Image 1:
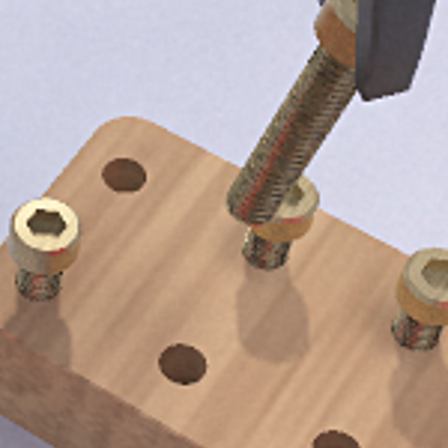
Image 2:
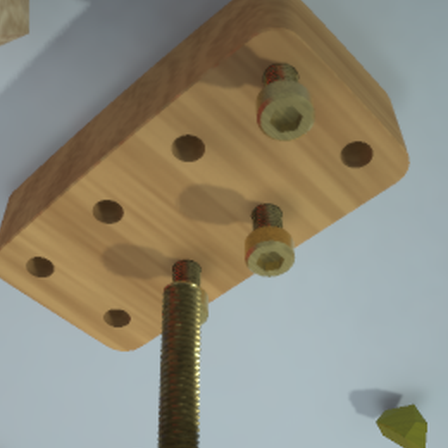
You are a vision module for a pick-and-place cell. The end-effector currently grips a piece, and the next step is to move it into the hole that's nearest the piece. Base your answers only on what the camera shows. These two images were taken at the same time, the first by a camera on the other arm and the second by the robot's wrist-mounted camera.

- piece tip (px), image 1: (248, 208)
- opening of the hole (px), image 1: (182, 364)
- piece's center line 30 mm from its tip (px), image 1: (333, 75)
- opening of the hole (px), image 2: (188, 148)
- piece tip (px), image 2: (182, 290)
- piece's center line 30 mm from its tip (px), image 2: (178, 428)
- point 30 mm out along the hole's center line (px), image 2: (184, 229)
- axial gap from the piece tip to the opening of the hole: 44 mm
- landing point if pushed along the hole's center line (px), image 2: (187, 160)
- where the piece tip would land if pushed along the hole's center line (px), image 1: (203, 361)
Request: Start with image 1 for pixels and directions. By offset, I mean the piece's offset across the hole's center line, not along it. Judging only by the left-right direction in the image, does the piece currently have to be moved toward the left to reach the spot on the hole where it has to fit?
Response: Yes
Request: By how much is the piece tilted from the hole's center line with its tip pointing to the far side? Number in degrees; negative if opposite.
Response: -7
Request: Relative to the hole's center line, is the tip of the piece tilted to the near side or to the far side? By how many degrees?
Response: near side, 7°
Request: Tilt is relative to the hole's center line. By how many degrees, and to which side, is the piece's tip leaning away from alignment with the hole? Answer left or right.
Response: 12 degrees, left
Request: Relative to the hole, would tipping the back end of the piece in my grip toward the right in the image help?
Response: No
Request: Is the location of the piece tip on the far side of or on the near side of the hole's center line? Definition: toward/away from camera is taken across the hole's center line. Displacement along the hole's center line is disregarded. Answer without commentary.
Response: far side
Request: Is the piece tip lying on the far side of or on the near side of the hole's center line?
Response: far side
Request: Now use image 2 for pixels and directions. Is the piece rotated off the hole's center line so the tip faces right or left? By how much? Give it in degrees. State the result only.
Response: left, 1°
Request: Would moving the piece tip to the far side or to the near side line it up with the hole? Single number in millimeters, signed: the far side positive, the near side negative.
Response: -4
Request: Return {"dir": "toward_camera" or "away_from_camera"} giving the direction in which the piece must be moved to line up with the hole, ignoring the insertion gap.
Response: {"dir": "toward_camera"}
